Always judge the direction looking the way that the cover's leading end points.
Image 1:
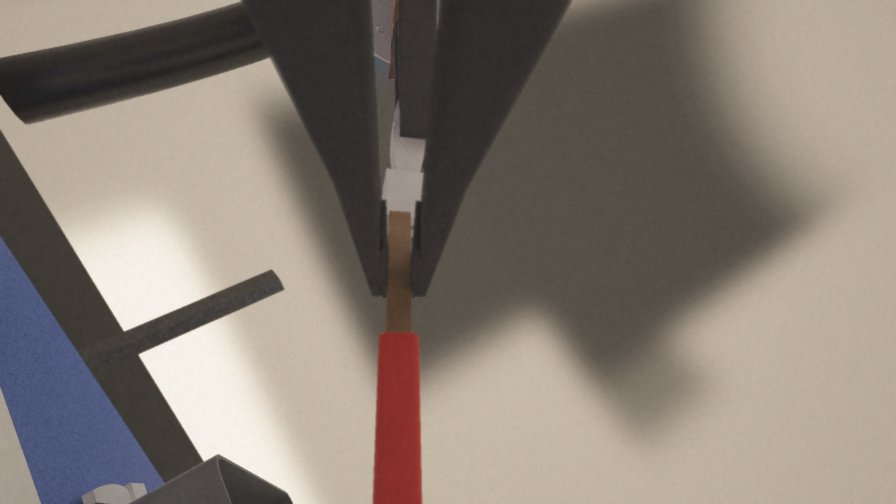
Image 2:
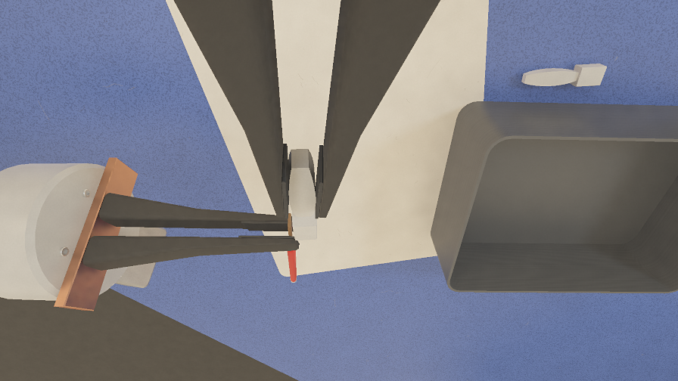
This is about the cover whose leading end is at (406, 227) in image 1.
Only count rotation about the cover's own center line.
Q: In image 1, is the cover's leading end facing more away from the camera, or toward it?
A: Toward

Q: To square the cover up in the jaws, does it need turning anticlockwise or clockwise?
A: Clockwise
